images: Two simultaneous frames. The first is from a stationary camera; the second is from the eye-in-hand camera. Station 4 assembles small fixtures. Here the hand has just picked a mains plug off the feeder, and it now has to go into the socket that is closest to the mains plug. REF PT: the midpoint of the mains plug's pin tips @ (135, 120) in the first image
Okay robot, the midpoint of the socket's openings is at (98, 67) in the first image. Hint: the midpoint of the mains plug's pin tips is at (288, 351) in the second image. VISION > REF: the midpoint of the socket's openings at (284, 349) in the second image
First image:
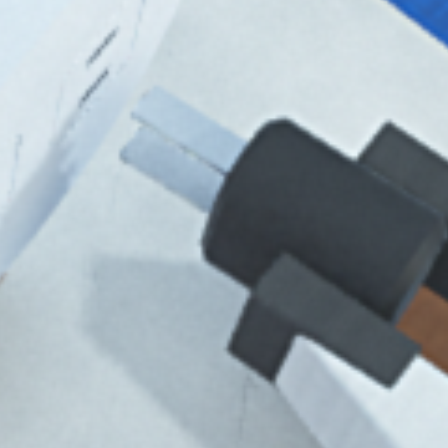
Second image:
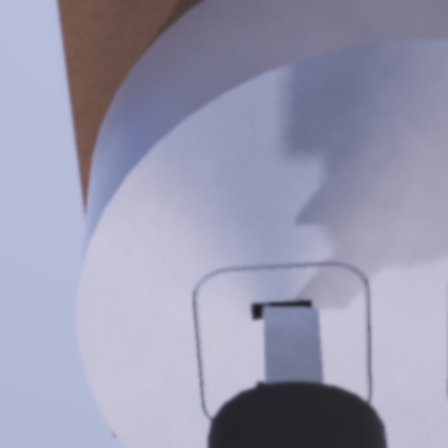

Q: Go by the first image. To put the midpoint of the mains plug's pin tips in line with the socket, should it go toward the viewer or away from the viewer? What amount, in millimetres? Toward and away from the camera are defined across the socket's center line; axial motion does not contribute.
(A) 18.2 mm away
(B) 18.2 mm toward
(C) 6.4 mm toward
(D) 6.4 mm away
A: C
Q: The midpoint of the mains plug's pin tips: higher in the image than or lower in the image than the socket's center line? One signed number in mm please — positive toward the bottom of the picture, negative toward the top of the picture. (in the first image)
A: +3.4
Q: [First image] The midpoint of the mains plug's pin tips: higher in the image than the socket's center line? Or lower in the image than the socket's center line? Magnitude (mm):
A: 3.4 mm lower
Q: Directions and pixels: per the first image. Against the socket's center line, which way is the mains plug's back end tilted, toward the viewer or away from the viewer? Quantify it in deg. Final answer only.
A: 1 degree away
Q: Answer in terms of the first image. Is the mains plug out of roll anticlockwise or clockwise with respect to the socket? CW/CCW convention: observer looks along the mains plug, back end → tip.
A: Clockwise
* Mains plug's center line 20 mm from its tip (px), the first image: (247, 191)
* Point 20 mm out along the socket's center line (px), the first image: (208, 142)
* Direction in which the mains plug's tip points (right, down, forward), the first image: [-0.81, -0.52, 0.26]
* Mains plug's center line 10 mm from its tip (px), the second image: (291, 417)
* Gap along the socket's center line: 8.0 mm
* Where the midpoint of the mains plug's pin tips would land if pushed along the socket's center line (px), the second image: (284, 304)
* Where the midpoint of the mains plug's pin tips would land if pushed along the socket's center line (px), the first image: (92, 90)
